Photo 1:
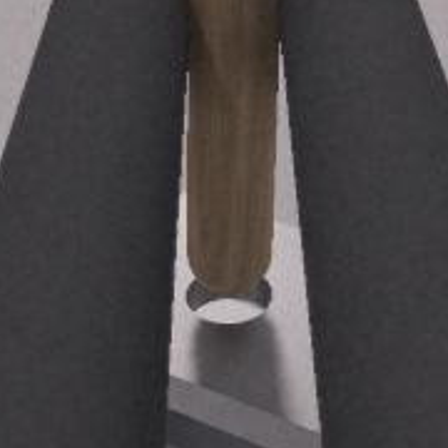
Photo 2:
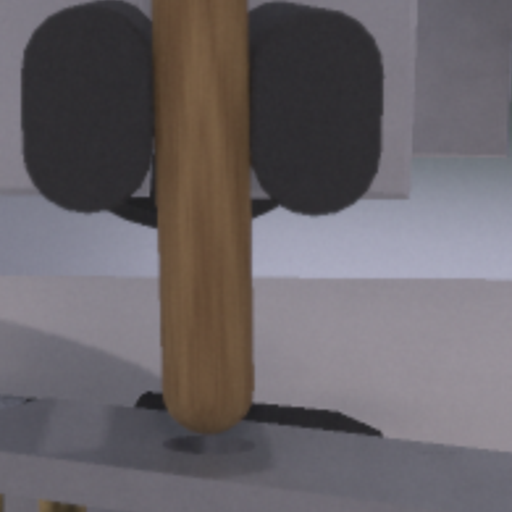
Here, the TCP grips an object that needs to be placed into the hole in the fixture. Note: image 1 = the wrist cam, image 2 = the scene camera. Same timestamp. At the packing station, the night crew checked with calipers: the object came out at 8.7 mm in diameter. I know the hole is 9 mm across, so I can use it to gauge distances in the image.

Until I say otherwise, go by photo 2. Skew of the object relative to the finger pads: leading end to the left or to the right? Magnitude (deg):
right, 2 degrees
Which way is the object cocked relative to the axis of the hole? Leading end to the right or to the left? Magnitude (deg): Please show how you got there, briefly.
Leading end at (209, 433)
30 mm back along its center line: (201, 109)
If it were straight, that would be at (214, 110)
The difference has a component of 12.4 px to the left
At about 10.92 px/mm, that's 12.4 / 10.92 = 1.1 mm
Its tail end leans asin(1.1 / 30) = 2° that way, so its leading end points to the right
=> right, 2 degrees
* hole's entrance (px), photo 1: (229, 294)
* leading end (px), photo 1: (228, 285)
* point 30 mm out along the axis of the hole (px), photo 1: (222, 27)
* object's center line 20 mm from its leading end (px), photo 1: (232, 113)
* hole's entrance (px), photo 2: (209, 444)
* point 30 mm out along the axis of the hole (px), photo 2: (214, 122)
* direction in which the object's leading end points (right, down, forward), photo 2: [0.03, 0.97, 0.25]
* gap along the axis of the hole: 1.1 mm
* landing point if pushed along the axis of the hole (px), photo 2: (209, 444)
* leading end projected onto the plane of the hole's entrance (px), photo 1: (229, 294)
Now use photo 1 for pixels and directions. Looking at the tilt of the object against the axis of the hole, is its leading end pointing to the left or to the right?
left
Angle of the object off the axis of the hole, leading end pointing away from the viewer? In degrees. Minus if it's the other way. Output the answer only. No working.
1
